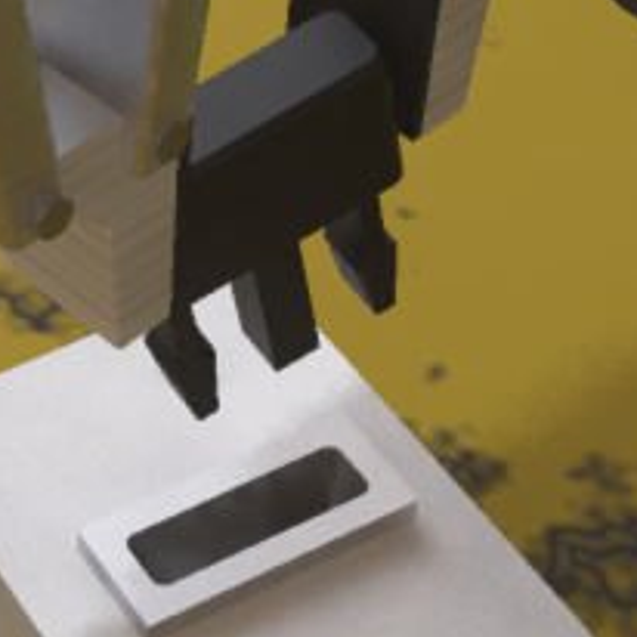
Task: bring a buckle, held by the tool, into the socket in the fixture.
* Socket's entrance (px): (248,514)
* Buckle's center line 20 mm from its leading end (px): (258,240)
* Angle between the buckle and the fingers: 14°
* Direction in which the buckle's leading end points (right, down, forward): [0.23, 0.61, 0.76]
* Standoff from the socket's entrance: 30 mm
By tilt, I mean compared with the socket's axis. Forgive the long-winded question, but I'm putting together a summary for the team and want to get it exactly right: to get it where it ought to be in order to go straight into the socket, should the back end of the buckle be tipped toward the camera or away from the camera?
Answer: Away
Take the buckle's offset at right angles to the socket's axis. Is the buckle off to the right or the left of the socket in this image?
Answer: The right
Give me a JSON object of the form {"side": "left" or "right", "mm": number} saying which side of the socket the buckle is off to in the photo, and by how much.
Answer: {"side": "right", "mm": 2}
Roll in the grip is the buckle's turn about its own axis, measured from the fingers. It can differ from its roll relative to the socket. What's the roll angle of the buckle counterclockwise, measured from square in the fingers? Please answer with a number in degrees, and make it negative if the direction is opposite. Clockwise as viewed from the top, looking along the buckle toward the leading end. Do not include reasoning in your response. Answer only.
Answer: -15
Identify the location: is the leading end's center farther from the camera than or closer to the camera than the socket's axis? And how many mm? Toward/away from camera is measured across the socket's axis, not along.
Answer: 3 mm farther
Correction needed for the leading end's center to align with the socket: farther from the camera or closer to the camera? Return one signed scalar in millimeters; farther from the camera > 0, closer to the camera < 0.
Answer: -3
